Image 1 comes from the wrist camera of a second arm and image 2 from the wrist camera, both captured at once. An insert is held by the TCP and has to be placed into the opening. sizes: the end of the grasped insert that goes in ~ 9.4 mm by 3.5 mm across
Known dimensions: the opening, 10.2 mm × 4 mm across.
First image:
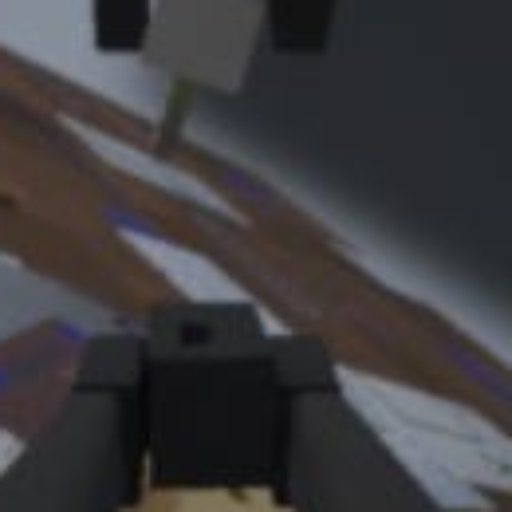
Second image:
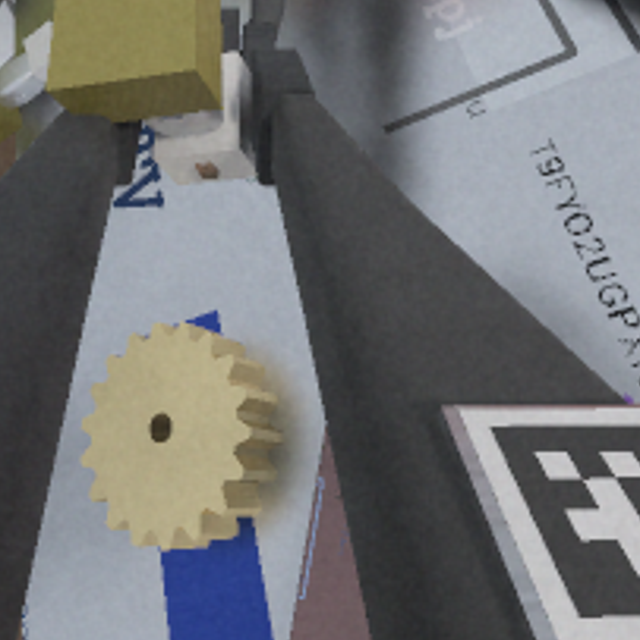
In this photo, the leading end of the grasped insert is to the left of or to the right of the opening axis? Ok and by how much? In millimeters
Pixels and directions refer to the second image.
6.9 mm right
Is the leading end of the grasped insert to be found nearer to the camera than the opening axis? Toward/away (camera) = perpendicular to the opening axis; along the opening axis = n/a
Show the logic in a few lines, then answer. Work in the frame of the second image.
The second image: tip at [237, 158], opening at [215, 38]
The first image: tip at [159, 161], opening at [196, 333]
Let g be the gap along the axis, d the offset away from the second image's camera, and s the offset to the right in the second image
s ≈ 6.9 mm
In the second image it looks -23.9 mm out along the axis: 0.49 g + 0.87 d - 0.03 s = -23.9
In the first image it looks 27.2 mm out along the axis: 0.95 g - 0.31 d + 0.01 s = 27.2
Solving: g = 16.6 mm, d = -36.6 mm
Answer: yes
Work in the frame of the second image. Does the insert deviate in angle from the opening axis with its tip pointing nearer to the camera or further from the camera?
further
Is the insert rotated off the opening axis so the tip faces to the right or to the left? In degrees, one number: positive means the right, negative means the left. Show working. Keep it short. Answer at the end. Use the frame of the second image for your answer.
Tip at [237, 158]
50 mm back along its center line: [151, 43]
If it were straight, that would be at [253, 34]
The difference has a component of 101.4 px to the left
At about 6.83 px/mm, that's 101.4 / 6.83 = 14.8 mm
Its back end leans asin(14.8 / 50) = 17° that way, so its tip points to the right
Answer: 17
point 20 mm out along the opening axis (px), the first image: [196, 176]
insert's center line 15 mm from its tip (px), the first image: [187, 70]
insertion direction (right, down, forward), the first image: [0.00, 0.97, 0.24]
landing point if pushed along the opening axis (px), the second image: [233, 186]
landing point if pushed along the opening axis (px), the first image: [160, 262]
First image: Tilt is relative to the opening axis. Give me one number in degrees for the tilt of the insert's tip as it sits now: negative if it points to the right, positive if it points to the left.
+17°
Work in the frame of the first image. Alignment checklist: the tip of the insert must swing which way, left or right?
right
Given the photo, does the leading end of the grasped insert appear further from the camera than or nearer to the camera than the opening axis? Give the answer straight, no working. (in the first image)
further
